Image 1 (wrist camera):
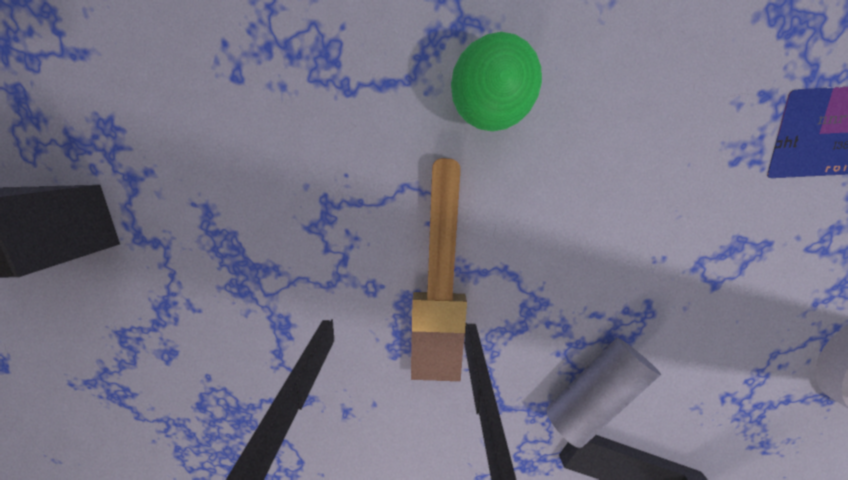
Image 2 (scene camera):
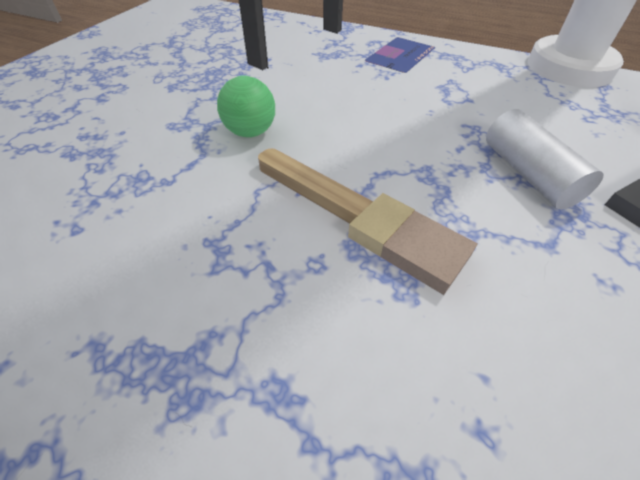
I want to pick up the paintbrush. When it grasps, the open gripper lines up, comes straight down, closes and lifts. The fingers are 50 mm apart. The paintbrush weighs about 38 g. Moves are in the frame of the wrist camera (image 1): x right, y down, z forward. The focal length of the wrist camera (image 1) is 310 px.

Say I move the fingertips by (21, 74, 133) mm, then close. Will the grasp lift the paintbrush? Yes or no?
Yes

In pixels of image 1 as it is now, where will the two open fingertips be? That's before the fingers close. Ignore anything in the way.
(407, 373) and (469, 374)

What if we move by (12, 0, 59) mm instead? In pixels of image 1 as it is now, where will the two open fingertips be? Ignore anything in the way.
(384, 300) and (471, 302)

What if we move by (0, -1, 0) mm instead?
(333, 326) and (464, 329)

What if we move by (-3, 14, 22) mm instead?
(342, 347) and (452, 350)

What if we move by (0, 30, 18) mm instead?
(345, 385) and (459, 388)

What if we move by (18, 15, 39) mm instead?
(391, 336) and (489, 339)

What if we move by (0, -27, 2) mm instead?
(335, 259) and (464, 262)

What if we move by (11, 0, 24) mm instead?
(373, 314) and (482, 317)

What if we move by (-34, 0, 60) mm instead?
(306, 299) and (392, 301)
